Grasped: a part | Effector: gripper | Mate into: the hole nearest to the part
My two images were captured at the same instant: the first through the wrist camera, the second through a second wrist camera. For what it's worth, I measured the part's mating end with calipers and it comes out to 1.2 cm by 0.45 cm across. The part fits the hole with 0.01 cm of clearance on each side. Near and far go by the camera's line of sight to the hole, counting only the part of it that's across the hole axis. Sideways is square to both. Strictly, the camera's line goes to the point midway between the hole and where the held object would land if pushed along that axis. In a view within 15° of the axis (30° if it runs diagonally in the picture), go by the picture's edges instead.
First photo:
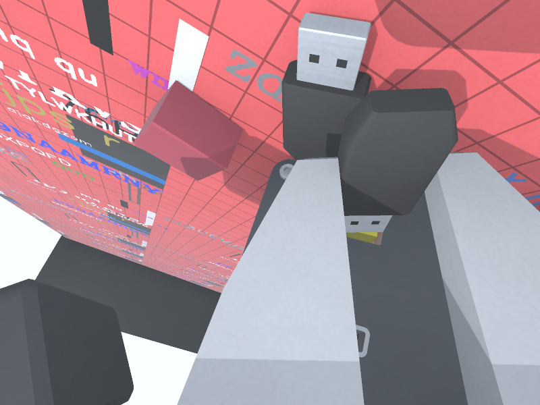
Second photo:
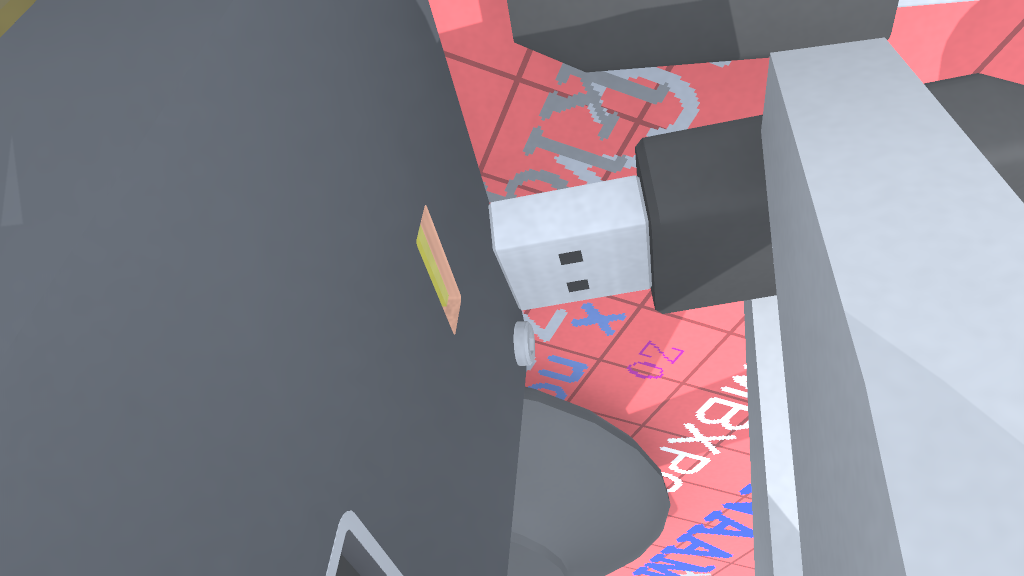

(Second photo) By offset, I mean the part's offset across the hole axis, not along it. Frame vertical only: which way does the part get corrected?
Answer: Toward the bottom

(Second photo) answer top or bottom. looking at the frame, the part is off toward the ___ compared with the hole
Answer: top

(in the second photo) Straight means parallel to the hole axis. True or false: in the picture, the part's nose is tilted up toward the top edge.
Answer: False

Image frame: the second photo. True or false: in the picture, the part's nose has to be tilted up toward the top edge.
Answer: True

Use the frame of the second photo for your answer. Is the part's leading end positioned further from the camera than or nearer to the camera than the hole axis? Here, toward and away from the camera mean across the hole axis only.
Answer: nearer

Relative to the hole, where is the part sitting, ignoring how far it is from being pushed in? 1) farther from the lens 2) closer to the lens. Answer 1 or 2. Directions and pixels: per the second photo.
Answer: 2

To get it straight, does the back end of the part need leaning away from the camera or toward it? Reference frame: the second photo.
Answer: Toward the camera

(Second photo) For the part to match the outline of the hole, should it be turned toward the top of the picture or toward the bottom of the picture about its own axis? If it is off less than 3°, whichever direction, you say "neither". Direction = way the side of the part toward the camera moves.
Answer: up

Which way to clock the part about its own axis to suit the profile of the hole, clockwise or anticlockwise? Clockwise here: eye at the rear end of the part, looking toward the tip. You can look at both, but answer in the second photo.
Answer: clockwise
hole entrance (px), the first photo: [360, 232]
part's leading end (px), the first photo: [359, 225]
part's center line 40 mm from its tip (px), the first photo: [405, 112]
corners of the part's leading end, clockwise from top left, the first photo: [336, 218], [380, 218], [383, 232], [338, 232]
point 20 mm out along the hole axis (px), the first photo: [375, 205]
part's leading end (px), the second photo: [504, 260]
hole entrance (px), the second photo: [440, 272]
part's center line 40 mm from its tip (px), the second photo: [1002, 171]
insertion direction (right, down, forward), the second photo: [-0.98, 0.07, 0.21]
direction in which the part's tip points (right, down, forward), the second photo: [-0.98, 0.17, 0.12]
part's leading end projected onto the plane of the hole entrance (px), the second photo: [436, 265]
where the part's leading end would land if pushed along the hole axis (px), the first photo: [356, 232]
